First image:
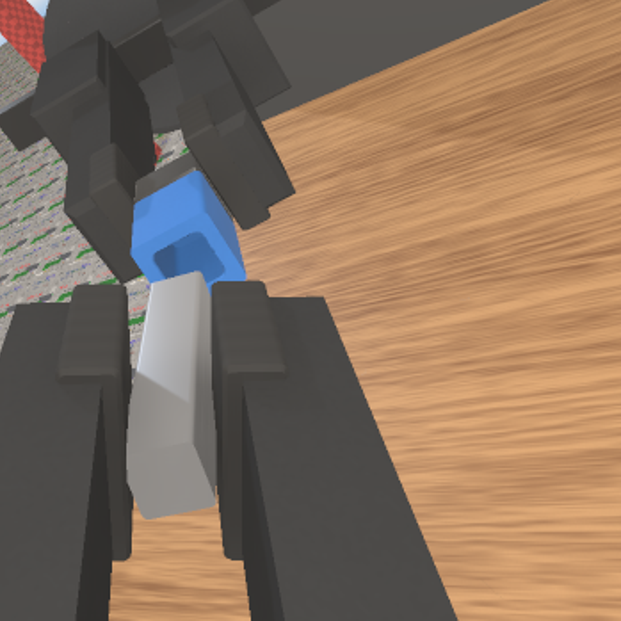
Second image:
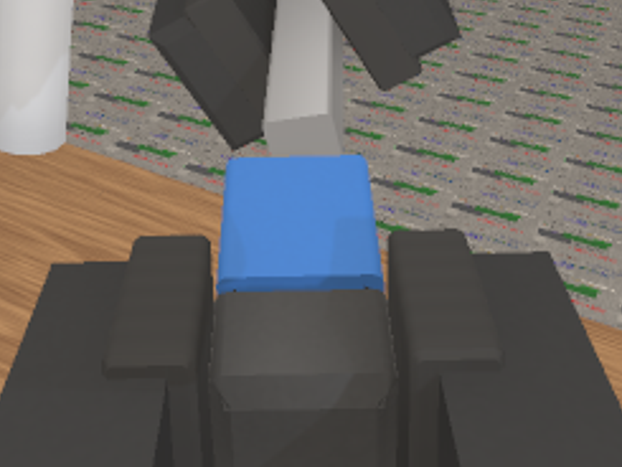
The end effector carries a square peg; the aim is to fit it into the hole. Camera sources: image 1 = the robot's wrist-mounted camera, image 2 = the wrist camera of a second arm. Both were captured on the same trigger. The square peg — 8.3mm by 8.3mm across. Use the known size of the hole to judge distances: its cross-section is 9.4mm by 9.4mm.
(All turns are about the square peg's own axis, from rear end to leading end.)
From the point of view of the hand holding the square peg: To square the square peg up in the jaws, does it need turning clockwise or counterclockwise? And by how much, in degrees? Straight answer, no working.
18° clockwise
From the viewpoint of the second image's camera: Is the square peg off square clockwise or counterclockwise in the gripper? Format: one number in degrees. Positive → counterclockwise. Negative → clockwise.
-18
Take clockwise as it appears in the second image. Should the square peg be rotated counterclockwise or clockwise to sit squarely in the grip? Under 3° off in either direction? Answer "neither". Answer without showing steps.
counterclockwise
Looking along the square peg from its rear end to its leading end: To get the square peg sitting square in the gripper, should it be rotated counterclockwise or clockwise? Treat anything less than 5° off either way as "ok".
clockwise
